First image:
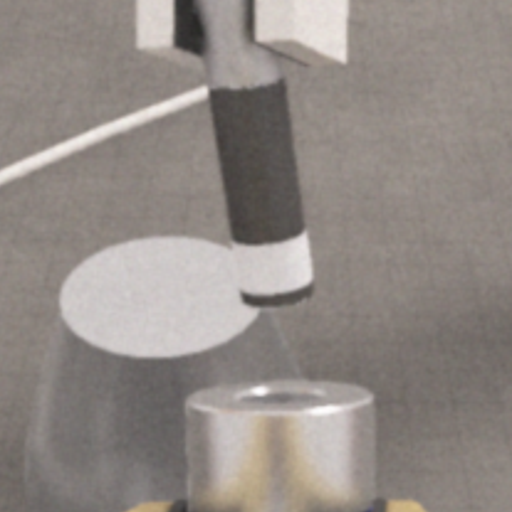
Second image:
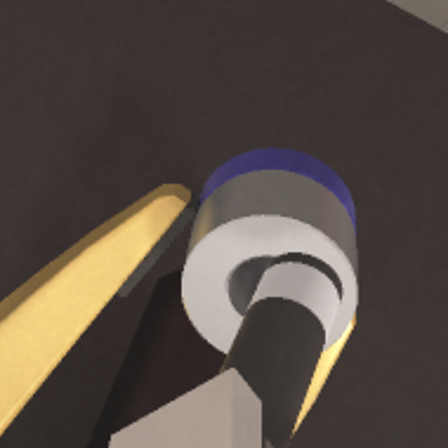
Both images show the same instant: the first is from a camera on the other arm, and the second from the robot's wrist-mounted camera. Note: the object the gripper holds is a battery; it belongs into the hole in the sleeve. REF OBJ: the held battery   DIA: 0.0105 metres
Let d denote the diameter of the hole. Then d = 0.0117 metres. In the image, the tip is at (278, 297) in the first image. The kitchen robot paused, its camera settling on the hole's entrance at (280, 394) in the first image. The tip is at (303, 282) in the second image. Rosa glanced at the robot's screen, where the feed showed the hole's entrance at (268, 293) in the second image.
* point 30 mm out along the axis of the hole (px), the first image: (276, 171)
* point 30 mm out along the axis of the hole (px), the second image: (255, 422)
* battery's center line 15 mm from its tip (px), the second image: (272, 359)
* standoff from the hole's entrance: 12.3 mm
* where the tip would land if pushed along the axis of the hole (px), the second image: (306, 236)
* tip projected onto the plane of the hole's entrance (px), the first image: (279, 382)

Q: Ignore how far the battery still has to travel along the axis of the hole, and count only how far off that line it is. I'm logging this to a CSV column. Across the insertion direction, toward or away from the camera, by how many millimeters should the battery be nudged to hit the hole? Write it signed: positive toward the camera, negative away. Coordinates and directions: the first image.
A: 10.9

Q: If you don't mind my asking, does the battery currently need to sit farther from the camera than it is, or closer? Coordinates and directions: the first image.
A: closer

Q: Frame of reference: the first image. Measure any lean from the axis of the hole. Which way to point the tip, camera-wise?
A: Toward the camera.

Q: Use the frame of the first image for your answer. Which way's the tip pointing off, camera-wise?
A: Away from the camera.

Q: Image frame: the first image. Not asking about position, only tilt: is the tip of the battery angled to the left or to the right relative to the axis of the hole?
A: right

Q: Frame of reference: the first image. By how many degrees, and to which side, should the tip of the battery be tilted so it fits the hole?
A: 7° to the left

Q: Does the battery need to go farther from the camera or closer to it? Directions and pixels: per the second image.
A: Farther from the camera, by 9.9 mm.
